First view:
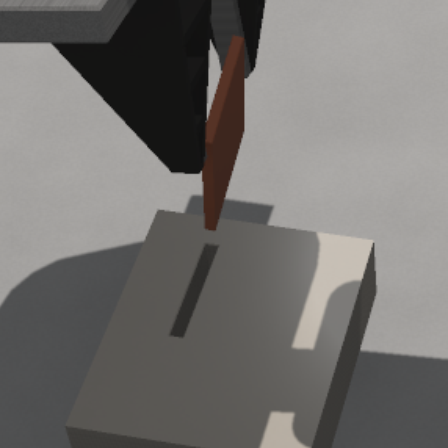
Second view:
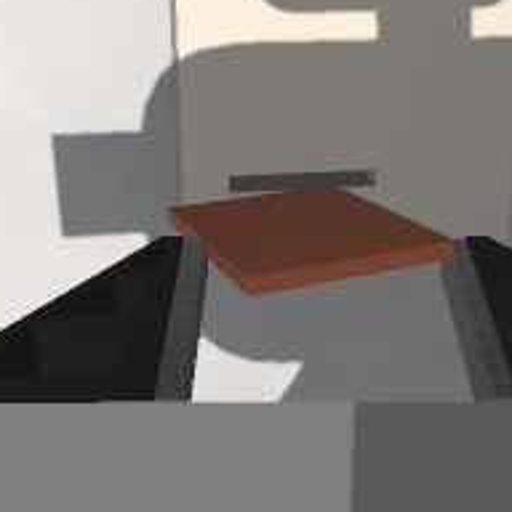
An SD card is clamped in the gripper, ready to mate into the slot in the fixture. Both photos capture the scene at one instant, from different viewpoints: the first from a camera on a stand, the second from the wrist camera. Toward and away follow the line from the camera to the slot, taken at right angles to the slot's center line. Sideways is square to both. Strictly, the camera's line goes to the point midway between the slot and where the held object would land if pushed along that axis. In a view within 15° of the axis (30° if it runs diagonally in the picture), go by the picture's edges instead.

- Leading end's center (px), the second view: (253, 202)
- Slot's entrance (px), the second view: (304, 181)
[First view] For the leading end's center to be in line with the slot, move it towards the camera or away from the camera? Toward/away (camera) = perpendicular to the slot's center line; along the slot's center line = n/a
Towards
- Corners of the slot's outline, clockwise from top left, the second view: (229, 177), (377, 170), (376, 186), (229, 193)
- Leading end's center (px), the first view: (225, 179)
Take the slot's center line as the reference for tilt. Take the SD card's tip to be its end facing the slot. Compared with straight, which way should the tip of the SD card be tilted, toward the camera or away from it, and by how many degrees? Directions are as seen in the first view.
Toward the camera, 14°
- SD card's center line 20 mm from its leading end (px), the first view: (223, 124)
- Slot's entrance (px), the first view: (194, 289)
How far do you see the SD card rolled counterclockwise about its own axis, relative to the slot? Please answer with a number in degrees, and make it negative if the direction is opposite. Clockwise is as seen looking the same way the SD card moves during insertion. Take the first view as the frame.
+2
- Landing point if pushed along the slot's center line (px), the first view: (235, 250)
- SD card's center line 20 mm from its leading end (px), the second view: (311, 239)
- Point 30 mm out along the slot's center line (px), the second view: (350, 259)
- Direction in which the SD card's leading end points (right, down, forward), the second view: [-0.39, -0.25, 0.89]
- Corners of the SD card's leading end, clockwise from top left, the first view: (234, 128), (244, 130), (215, 231), (204, 229)
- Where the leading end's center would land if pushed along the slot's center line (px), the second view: (233, 153)
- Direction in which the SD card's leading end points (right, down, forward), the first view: [-0.12, 0.49, 0.87]
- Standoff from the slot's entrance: 21 mm
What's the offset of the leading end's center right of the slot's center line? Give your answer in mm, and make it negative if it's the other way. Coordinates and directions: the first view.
+10
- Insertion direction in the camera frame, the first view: [-0.01, 0.67, 0.74]
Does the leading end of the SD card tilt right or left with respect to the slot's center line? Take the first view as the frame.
Left
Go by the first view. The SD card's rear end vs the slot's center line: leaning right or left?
Right
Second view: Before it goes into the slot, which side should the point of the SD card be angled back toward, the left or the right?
It should be angled back toward the right.
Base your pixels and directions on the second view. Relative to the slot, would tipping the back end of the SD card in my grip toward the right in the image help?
No
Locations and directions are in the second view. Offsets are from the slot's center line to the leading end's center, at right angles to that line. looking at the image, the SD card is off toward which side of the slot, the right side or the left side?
the left side
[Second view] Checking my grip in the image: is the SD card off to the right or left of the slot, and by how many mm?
Left, 8 mm
